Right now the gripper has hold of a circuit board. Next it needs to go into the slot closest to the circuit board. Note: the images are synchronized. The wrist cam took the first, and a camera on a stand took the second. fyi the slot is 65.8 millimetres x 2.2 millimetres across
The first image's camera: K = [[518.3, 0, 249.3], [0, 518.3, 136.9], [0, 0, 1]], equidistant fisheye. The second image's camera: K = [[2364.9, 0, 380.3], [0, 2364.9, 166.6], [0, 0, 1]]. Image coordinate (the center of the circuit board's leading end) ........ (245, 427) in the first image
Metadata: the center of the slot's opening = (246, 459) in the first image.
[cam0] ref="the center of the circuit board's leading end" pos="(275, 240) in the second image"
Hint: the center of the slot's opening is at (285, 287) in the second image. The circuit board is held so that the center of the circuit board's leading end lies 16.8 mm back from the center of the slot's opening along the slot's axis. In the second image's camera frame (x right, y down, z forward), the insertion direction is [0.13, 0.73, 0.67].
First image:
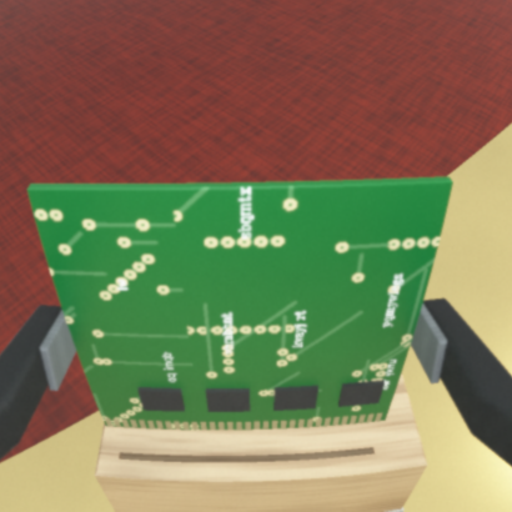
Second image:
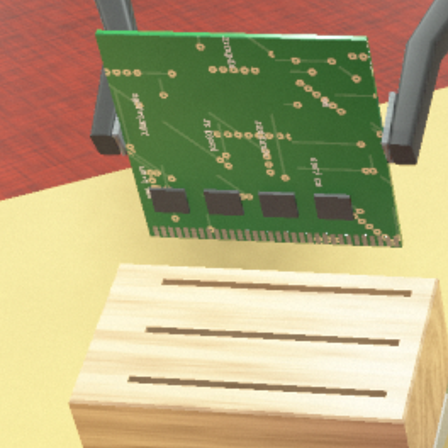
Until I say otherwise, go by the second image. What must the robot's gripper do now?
It's lined up and straight, so push it straight in.
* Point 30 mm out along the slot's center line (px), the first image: (245, 396)
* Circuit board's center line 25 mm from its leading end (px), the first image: (243, 364)
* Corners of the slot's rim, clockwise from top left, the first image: (122, 452), (371, 447), (372, 454), (121, 459)
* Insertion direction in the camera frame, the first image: [0.01, 0.89, 0.46]
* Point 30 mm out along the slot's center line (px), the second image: (266, 202)
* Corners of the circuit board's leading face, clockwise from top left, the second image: (156, 233), (398, 243), (397, 248), (154, 237)
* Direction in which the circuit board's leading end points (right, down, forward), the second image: [0.13, 0.73, 0.67]
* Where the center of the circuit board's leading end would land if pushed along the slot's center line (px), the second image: (285, 287)
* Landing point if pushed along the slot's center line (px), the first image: (246, 459)

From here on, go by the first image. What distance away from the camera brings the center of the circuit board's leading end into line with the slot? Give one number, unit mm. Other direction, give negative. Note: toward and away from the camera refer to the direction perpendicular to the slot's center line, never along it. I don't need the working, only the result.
0
